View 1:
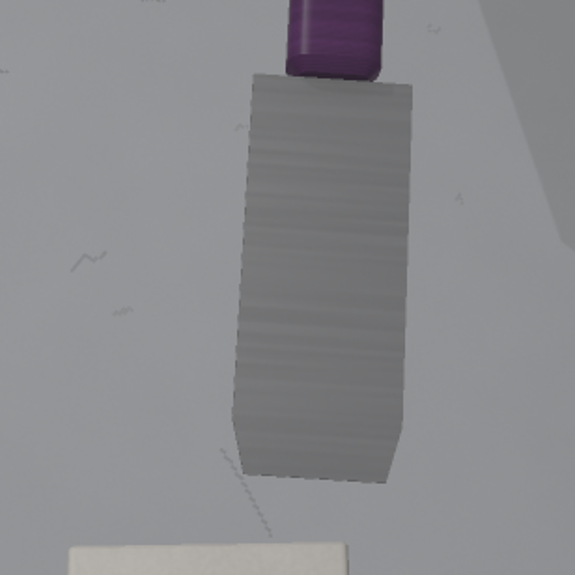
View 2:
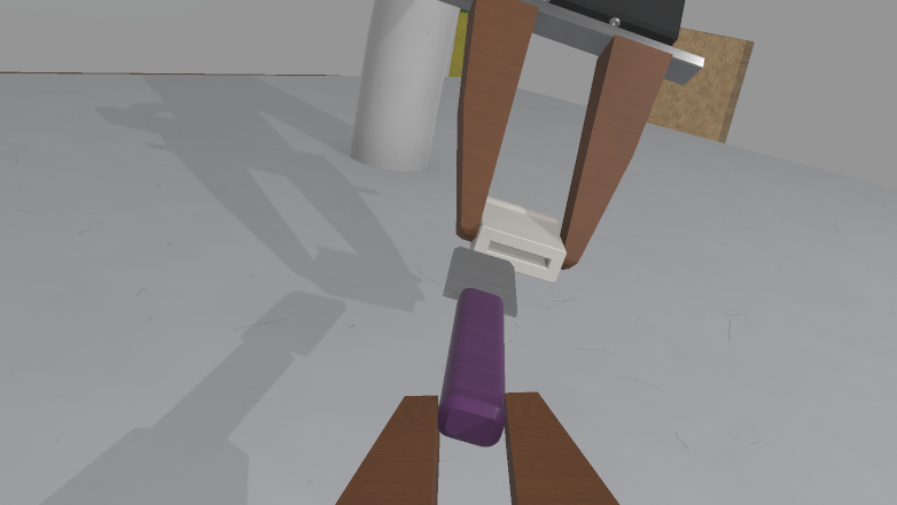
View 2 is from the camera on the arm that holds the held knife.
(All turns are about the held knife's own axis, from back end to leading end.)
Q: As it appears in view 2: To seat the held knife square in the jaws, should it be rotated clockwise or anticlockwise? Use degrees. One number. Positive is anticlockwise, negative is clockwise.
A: 18
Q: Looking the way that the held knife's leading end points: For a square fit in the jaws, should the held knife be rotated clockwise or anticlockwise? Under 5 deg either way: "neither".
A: anticlockwise
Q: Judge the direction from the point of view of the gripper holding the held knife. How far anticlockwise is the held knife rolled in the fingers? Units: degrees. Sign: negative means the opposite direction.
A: -18
